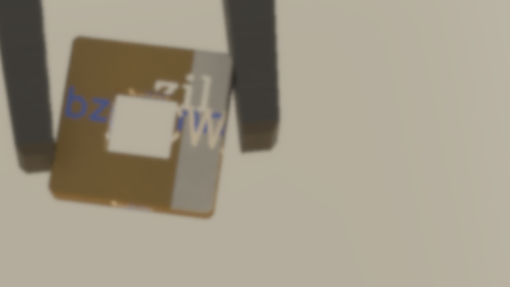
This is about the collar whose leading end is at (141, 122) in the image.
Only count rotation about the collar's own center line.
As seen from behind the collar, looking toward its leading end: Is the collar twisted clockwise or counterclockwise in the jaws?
Counterclockwise
